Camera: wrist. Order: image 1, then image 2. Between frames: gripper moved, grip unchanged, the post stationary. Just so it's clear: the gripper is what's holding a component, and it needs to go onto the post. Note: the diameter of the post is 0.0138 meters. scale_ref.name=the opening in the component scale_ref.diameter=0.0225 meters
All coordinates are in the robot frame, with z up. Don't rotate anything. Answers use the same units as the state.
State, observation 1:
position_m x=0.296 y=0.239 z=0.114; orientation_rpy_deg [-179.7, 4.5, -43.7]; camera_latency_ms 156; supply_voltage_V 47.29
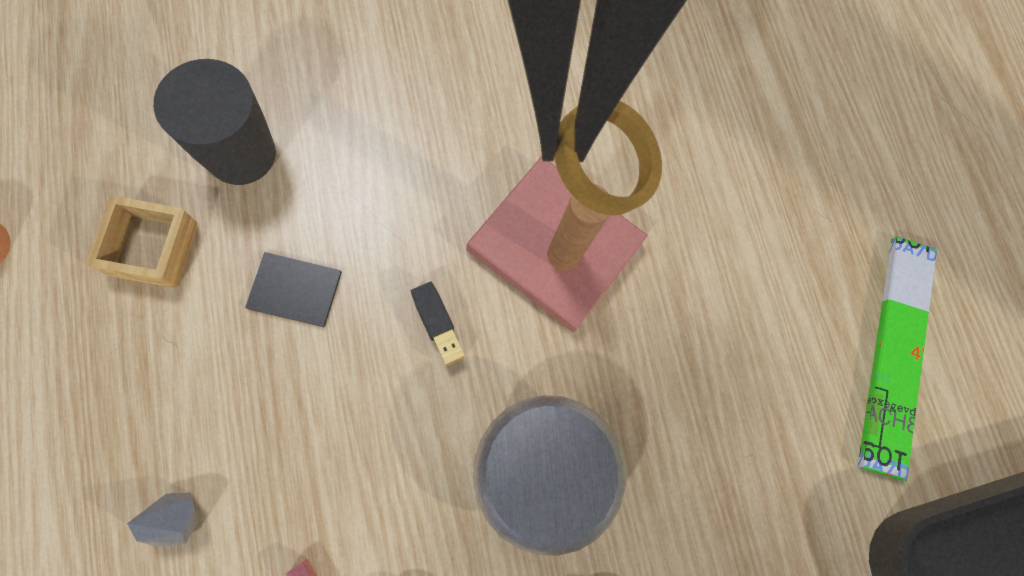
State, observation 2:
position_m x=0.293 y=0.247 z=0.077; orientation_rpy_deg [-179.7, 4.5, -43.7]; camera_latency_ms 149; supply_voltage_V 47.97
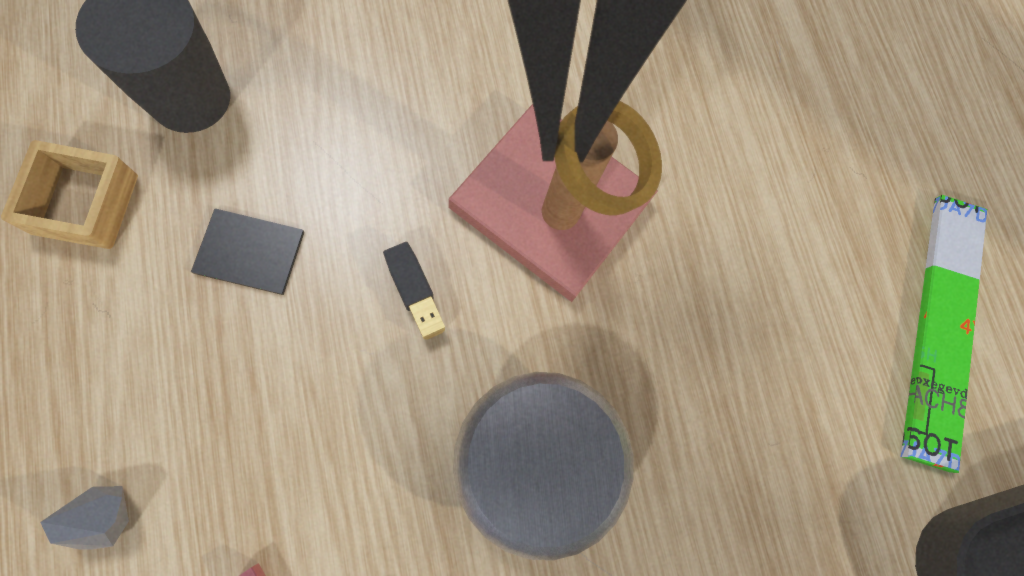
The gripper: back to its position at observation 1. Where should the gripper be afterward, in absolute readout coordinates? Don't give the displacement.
x=0.296 y=0.239 z=0.114
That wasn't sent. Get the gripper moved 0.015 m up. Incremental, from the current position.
x=0.000 y=0.000 z=0.015
